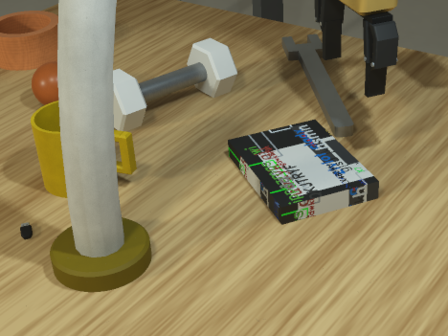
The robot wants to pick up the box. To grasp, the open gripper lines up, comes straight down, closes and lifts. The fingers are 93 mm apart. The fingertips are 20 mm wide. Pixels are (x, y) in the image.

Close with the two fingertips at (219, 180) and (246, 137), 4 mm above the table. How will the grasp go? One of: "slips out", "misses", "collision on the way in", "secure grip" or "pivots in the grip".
slips out
